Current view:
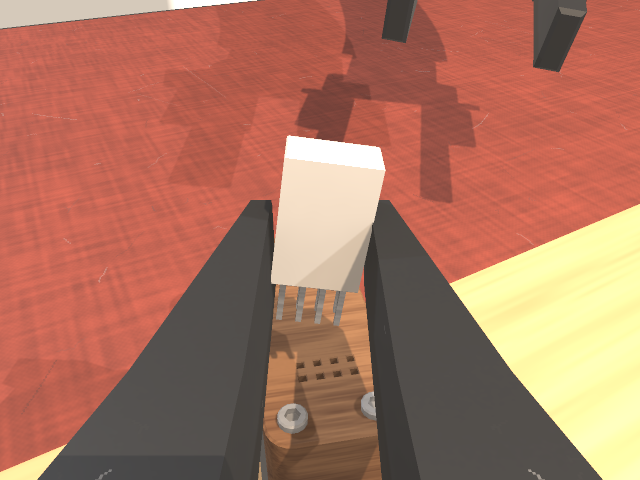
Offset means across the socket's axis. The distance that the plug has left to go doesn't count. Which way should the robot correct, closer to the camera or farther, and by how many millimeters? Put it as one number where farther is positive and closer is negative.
+1 mm
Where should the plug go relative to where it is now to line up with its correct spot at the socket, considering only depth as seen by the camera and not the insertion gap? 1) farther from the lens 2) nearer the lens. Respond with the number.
1
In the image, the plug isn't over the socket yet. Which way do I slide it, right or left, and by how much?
Right, 4 mm
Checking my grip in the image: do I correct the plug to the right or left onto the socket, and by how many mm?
Right, 4 mm
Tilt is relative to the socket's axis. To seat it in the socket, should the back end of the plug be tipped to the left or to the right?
left
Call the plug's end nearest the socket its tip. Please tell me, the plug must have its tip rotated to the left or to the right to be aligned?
To the right.
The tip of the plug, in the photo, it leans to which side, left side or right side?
left
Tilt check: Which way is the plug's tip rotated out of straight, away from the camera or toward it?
The tip is rotated 2° toward the camera.
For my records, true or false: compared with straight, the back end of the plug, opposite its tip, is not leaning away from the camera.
False
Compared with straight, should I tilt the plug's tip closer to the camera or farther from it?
Farther from the camera.
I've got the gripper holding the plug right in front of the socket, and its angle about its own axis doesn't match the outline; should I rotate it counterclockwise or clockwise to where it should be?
Rotate it 10° counterclockwise.
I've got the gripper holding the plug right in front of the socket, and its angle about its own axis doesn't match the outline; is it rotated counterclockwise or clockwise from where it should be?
It's rotated 10° clockwise from where it should be.
